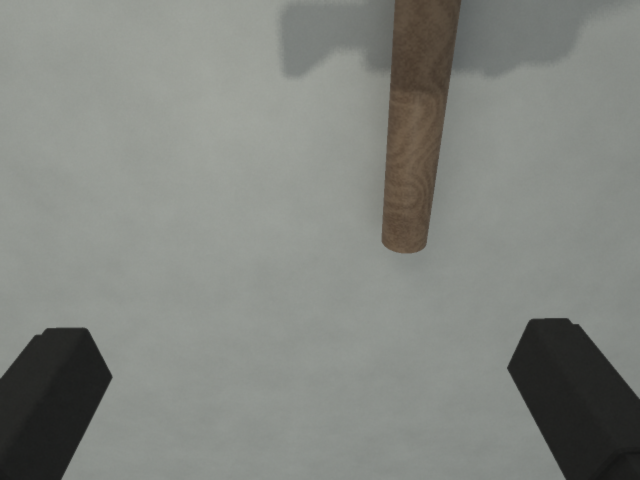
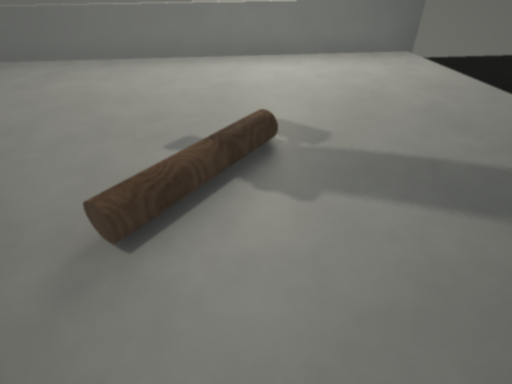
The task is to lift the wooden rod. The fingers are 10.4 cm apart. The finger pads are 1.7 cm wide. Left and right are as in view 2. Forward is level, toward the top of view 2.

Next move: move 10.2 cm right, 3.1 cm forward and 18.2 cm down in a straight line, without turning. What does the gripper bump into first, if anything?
Nothing
